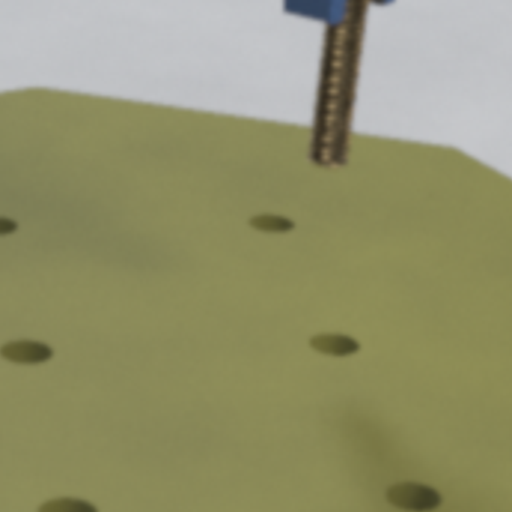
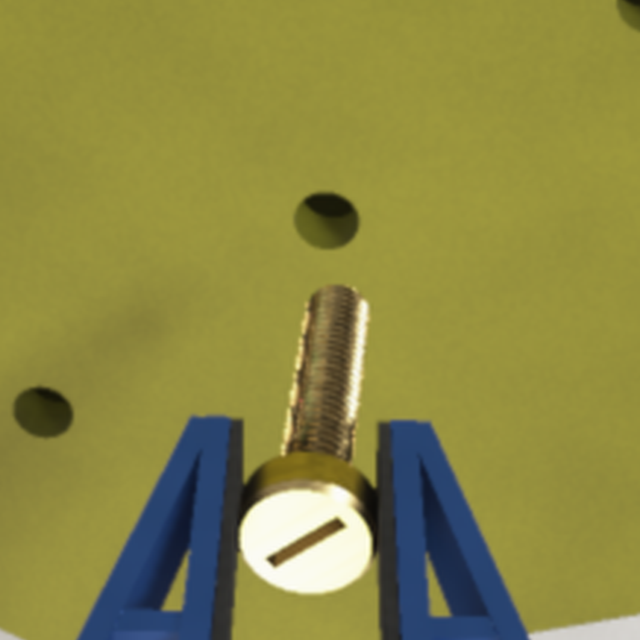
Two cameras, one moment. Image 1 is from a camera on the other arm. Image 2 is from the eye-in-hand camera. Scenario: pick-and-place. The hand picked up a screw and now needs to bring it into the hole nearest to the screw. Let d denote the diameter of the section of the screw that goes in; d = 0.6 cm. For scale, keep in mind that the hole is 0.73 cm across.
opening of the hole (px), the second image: (326,221)
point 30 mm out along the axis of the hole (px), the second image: (299,379)
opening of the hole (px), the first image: (334,344)
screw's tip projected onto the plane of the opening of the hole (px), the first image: (312,327)
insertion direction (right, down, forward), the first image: [-0.11, 0.88, 0.47]
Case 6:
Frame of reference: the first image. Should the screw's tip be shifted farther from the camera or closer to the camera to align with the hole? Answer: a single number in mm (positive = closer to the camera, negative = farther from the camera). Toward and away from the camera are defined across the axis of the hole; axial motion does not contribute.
5.0
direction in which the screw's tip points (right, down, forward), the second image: [0.09, -0.42, 0.90]
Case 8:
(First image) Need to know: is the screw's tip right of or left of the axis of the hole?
left
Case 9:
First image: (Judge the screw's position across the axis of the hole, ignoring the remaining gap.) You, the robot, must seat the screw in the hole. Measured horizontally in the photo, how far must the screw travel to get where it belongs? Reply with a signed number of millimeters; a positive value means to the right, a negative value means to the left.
+3.3 mm
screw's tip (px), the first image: (327,161)
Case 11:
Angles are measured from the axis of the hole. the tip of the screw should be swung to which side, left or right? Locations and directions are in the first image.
right
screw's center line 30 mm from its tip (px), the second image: (307,527)
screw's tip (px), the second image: (338,308)
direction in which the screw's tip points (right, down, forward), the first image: [-0.15, 0.86, 0.48]
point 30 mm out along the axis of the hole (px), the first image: (352,144)
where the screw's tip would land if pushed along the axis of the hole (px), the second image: (356,181)
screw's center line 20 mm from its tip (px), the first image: (345,22)
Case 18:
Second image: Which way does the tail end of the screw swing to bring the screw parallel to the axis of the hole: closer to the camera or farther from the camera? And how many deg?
closer, 2.5 degrees
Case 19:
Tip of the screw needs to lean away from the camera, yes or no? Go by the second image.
Yes
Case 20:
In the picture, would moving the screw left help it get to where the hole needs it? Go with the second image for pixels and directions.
Yes
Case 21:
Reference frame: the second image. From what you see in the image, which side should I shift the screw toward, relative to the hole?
The left
